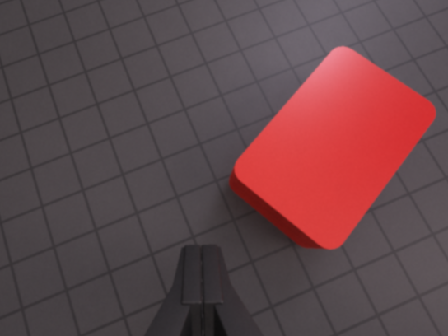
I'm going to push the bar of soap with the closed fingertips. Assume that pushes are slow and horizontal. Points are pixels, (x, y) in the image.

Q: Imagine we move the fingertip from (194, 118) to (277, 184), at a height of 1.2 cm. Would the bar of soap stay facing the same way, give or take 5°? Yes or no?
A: No
